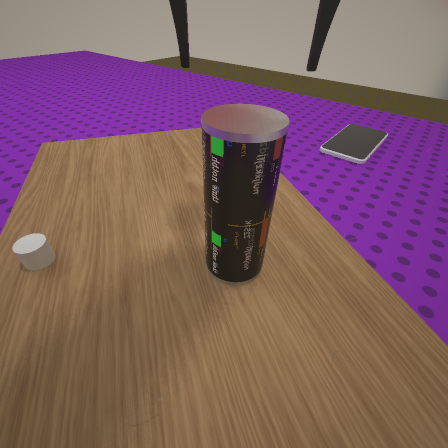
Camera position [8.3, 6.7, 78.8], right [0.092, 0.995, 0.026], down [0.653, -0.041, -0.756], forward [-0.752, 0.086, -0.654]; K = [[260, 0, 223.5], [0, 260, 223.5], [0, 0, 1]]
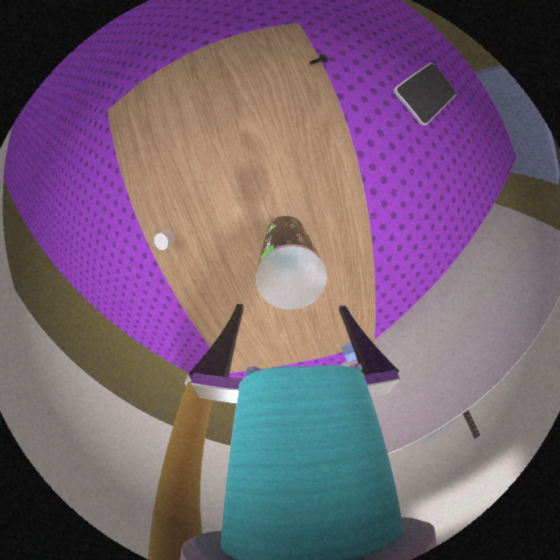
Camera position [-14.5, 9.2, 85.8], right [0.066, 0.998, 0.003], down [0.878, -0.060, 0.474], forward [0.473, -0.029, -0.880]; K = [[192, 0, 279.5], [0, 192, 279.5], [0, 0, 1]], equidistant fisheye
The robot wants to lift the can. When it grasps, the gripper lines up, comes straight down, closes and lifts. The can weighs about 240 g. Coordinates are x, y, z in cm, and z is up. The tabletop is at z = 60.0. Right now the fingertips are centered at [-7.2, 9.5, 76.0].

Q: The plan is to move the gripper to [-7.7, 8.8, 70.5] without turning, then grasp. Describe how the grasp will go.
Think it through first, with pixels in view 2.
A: Open fingertips: [245, 264] and [315, 266]
Their height above the table: 10.5 cm
Way in: a finger hits the can at [322, 280].
Answer: A finger hits the can on the way in.
